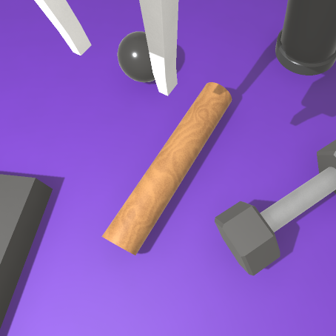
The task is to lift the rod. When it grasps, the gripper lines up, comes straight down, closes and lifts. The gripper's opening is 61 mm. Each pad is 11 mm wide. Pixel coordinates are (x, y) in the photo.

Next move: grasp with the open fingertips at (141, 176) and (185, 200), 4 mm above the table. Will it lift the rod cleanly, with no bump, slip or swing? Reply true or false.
true
